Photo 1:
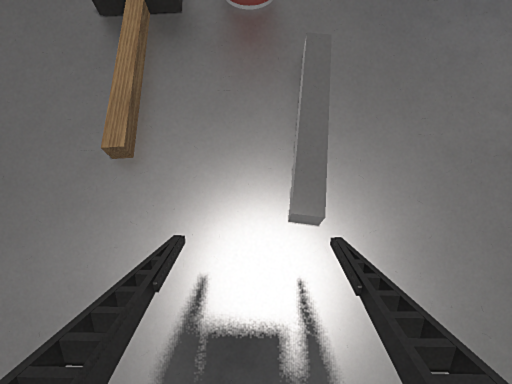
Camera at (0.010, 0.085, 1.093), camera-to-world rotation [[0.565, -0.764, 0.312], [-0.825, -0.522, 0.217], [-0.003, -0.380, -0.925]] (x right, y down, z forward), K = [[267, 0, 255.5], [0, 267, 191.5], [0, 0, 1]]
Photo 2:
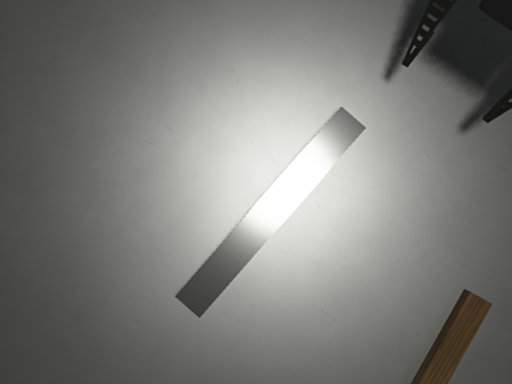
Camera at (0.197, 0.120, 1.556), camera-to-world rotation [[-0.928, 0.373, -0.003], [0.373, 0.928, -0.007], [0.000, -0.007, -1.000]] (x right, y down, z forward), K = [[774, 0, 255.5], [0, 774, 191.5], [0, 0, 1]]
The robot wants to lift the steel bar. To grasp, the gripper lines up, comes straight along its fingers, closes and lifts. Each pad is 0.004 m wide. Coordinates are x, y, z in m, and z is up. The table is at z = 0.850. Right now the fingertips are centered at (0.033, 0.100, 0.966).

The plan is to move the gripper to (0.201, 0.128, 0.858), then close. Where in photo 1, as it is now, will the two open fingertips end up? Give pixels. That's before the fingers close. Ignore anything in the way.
(291, 117) and (356, 118)

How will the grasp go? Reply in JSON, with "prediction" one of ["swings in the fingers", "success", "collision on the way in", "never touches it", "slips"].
{"prediction": "success"}

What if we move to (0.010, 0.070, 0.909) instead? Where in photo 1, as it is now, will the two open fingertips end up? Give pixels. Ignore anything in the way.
(220, 314) and (331, 316)

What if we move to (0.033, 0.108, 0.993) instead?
(152, 212) and (327, 214)

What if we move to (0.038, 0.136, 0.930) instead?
(160, 212) and (268, 213)

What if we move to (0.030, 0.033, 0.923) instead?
(290, 325) and (412, 327)

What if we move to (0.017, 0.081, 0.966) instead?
(195, 291) and (351, 294)

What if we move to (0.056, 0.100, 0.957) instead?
(217, 207) and (346, 209)
